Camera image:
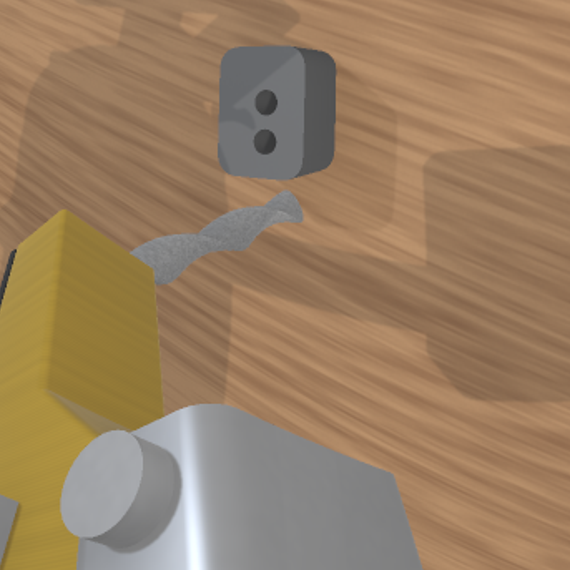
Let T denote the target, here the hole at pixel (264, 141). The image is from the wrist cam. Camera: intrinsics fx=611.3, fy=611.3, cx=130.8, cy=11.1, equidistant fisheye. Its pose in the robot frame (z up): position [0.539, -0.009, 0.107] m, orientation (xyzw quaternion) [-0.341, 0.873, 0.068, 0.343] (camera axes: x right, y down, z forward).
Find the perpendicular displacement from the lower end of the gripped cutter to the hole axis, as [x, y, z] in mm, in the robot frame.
[23.0, 14.7, 0.0]

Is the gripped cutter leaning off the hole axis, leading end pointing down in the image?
no

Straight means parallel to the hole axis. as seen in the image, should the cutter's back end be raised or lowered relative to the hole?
it should be raised.

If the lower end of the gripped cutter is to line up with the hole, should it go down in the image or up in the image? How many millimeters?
12.2 mm up

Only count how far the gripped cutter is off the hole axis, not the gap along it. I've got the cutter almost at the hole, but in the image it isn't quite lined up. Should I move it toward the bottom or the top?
top

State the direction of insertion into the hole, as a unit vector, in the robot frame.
[0.00, 0.00, -1.00]

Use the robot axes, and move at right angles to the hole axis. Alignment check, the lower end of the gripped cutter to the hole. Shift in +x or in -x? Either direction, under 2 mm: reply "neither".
+x

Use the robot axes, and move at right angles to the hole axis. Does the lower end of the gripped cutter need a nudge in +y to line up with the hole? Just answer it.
yes

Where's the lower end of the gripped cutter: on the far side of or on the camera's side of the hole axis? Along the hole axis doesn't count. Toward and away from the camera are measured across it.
camera's side

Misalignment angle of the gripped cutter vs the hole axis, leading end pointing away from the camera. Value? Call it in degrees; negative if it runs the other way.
-9

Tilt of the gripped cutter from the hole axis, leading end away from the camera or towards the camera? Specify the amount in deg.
9° towards

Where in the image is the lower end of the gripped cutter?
[293, 206]

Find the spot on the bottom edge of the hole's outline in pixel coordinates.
[267, 154]

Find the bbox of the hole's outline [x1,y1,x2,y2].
[253, 129, 276, 154]

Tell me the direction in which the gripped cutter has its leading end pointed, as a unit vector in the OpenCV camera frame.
[0.74, 0.00, 0.67]

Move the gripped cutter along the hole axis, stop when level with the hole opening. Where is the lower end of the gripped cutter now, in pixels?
[378, 173]

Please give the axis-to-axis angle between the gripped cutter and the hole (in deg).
10
